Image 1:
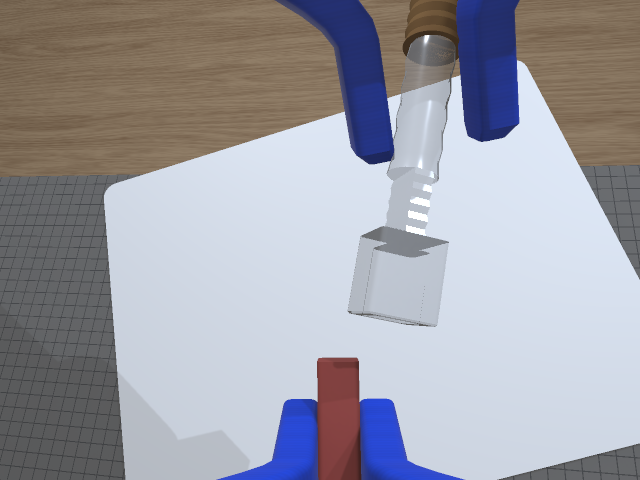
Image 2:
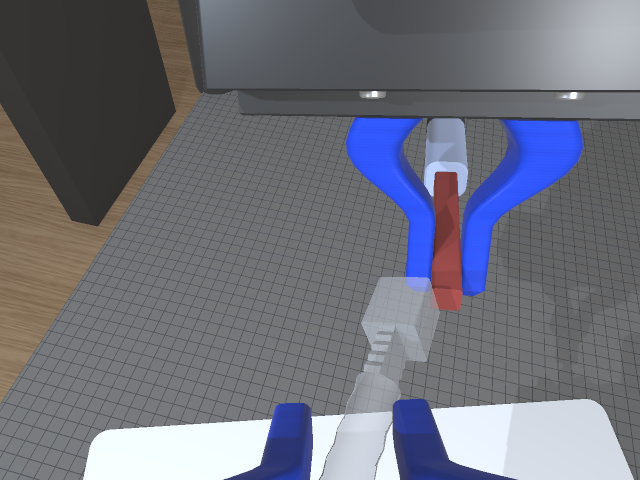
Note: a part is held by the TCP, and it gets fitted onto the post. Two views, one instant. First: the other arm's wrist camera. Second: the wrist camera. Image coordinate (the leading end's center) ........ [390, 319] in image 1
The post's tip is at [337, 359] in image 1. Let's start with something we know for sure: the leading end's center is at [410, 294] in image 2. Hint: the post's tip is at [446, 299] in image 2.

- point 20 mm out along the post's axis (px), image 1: [335, 236]
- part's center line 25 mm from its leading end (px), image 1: [414, 161]
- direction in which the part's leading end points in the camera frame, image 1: [-0.18, 0.97, -0.19]
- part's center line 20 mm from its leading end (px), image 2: [382, 375]
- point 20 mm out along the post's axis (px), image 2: [446, 374]
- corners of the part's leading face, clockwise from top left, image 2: [379, 275], [429, 276], [440, 313], [392, 311]
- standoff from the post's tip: 0.0065 m
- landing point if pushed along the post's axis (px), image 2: [411, 273]
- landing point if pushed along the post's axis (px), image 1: [391, 364]

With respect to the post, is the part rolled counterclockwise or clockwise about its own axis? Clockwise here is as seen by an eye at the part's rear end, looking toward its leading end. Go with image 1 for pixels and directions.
counterclockwise

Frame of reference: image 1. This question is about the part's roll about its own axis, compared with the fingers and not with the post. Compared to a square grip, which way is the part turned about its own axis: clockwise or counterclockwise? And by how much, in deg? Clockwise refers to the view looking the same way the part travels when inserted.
17.4 deg counterclockwise

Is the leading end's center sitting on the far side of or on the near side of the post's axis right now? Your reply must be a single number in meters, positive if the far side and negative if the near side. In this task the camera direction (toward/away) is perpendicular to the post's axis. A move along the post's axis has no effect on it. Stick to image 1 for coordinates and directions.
-0.0066

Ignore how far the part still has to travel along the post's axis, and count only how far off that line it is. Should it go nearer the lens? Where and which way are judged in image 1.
No

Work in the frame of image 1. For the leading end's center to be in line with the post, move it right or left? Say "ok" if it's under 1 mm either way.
left

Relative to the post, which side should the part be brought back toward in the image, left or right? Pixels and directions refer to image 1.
Left

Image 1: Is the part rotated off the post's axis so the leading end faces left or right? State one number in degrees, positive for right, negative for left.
-10.8

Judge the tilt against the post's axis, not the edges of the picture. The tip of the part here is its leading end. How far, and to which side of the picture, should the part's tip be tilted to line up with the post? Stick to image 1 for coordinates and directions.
10.8° to the right

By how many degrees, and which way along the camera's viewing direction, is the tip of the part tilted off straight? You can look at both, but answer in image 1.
4.0° toward the camera

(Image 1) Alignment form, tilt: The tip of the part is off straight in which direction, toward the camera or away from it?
The tip is off straight by 4.0° toward the camera.

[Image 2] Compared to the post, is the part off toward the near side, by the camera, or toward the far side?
Toward the near side, 7.3 mm.

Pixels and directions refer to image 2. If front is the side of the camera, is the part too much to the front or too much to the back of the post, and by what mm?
Too much to the front, 7.3 mm.
